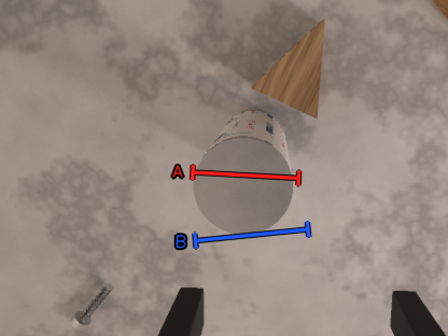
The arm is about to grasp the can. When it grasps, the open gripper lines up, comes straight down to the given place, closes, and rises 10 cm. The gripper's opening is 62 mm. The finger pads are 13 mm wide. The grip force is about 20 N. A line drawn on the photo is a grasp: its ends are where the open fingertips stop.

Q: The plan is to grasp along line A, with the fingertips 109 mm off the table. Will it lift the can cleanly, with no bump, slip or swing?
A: Yes
